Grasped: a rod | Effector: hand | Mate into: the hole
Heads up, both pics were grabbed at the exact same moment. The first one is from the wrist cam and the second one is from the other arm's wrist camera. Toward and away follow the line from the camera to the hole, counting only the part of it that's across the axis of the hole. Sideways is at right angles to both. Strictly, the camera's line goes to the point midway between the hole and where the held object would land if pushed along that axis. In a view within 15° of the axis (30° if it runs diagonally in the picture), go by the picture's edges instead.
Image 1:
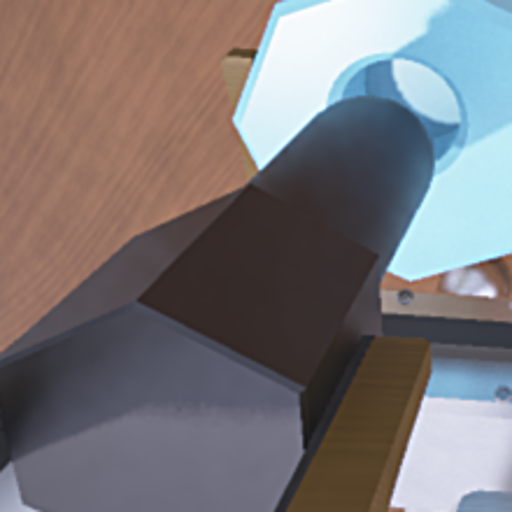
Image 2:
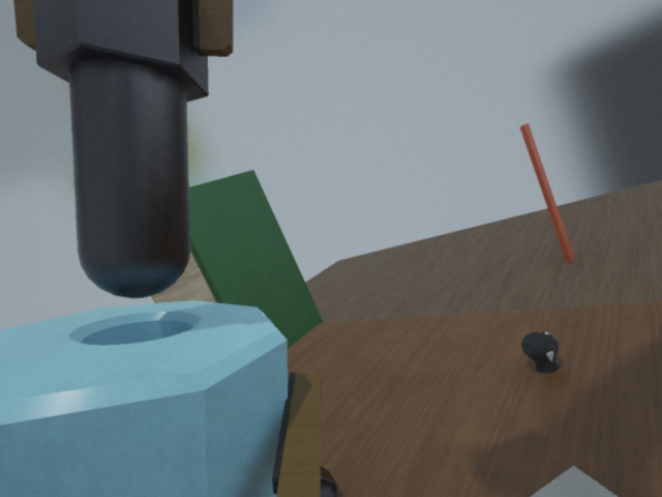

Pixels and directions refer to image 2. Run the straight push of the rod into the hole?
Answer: Yes. It's lined up and straight, so push it straight in.
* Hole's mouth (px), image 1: (397, 119)
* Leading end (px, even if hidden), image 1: (386, 135)
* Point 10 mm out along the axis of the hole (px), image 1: (381, 141)
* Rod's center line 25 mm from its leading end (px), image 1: (336, 202)
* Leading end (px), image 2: (139, 296)
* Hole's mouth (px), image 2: (140, 325)
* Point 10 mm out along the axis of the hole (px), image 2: (139, 284)
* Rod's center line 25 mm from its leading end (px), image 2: (135, 191)
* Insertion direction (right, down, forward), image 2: [0.00, 1.00, 0.06]
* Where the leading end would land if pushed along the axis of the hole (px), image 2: (140, 325)
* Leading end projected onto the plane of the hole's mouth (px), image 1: (397, 119)
